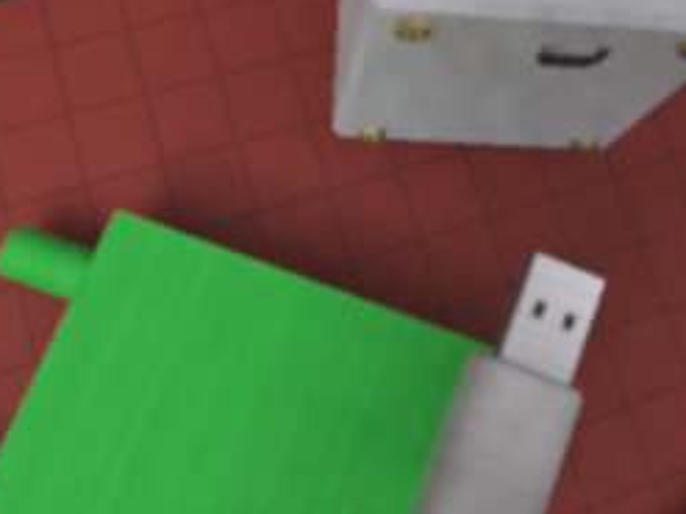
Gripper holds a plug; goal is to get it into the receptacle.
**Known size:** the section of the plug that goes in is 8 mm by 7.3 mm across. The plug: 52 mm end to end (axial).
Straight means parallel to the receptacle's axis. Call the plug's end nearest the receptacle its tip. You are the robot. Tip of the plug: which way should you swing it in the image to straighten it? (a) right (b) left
b
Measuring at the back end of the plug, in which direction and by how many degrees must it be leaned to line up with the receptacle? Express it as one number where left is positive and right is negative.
-21.1°
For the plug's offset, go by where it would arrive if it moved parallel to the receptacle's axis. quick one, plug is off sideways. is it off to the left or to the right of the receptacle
to the left
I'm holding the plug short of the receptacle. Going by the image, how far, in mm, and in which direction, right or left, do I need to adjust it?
1.6 mm, right
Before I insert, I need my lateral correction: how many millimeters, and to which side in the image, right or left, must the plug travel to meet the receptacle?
1.6 mm, right
